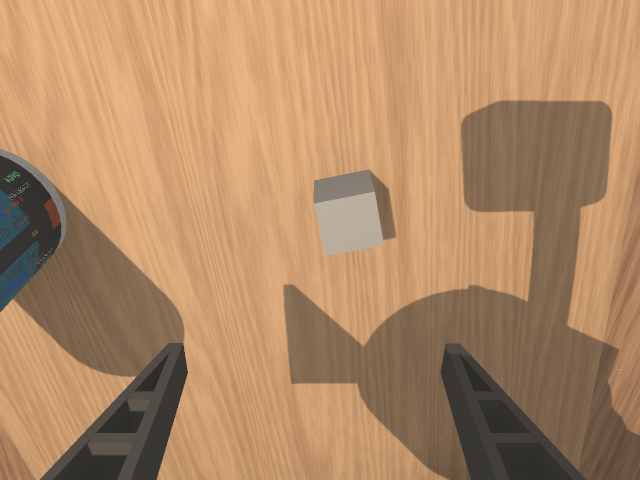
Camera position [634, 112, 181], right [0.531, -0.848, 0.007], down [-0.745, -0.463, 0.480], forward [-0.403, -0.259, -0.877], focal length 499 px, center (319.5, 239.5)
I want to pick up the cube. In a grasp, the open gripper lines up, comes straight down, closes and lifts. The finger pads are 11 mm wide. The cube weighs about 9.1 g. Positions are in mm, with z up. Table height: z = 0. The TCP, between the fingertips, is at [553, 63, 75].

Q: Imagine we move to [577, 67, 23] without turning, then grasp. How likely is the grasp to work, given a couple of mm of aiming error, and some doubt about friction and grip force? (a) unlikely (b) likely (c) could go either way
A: c
